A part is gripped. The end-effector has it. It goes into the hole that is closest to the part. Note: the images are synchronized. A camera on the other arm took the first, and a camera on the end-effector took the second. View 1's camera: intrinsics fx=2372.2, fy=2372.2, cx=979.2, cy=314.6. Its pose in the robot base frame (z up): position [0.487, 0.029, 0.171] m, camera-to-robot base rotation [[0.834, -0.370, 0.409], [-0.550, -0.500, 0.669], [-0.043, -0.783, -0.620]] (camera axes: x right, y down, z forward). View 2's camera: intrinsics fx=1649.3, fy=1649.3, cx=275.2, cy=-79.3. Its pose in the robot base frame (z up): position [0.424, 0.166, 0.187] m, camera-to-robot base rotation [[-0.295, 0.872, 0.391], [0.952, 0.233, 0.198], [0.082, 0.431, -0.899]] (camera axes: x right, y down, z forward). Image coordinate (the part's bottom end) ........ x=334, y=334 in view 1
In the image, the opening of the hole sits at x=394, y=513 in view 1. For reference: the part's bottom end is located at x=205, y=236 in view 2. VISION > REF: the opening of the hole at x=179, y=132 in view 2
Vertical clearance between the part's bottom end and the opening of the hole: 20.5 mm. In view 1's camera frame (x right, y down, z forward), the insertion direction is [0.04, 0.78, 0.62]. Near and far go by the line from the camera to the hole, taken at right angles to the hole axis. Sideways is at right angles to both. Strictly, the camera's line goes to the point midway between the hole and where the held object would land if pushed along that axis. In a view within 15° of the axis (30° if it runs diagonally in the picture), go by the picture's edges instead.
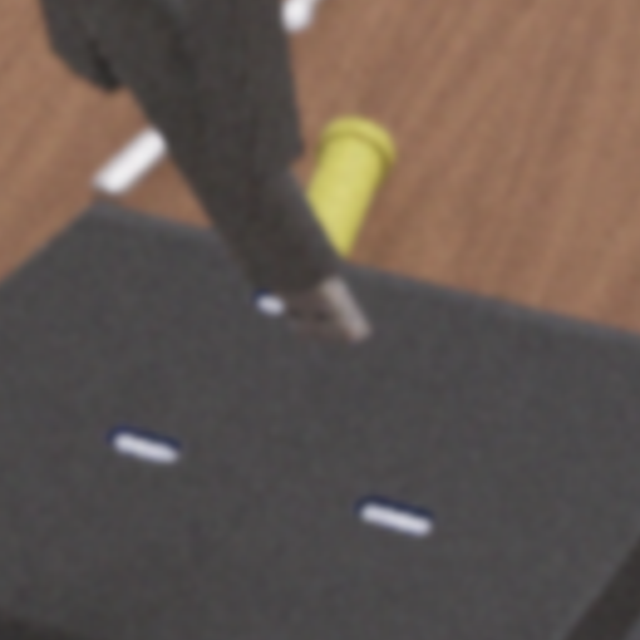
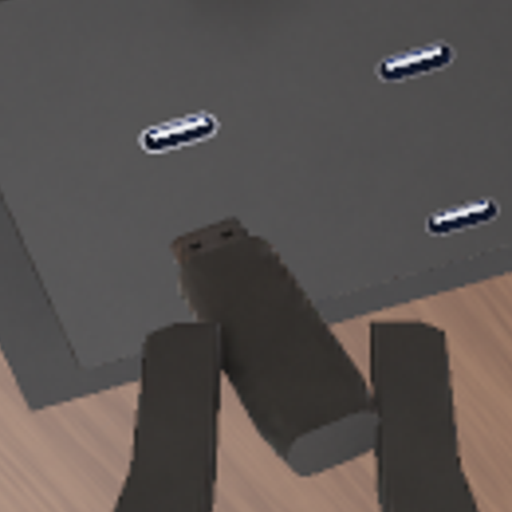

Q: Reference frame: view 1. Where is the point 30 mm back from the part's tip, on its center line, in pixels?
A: x=165, y=55

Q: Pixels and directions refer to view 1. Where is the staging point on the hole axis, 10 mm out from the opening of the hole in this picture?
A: x=373, y=433

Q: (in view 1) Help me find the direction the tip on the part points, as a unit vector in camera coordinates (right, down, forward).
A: [0.32, 0.77, 0.55]

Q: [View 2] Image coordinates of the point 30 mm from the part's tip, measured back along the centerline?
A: x=298, y=384

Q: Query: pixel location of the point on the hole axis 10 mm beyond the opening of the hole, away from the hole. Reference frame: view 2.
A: x=181, y=180

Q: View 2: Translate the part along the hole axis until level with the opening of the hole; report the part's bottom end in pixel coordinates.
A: x=198, y=132

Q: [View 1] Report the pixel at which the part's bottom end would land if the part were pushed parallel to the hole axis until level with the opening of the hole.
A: x=379, y=502

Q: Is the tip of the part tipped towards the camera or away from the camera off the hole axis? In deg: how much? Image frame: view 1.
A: towards, 9°

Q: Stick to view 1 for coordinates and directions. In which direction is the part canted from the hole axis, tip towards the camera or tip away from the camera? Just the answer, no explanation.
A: towards

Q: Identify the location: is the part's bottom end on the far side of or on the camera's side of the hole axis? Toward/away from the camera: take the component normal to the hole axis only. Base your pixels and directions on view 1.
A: far side

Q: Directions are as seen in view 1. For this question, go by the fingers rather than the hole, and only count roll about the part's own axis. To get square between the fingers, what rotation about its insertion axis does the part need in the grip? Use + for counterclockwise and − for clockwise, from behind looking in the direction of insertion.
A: -11°

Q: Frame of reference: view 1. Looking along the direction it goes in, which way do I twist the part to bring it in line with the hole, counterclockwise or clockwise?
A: Twist it 6° counterclockwise.

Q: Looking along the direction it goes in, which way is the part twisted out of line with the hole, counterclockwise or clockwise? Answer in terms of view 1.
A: It's twisted 6° clockwise out of line.

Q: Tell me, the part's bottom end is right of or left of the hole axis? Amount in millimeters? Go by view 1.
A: left, 1.0 mm

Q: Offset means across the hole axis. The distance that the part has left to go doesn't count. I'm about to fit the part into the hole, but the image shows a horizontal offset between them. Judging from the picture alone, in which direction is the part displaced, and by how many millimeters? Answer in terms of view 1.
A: Left, 1.0 mm.

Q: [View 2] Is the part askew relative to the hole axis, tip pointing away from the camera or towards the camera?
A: away

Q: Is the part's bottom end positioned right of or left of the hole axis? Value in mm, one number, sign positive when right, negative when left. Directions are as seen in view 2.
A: 2.3

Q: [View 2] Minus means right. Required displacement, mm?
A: 2.3 mm
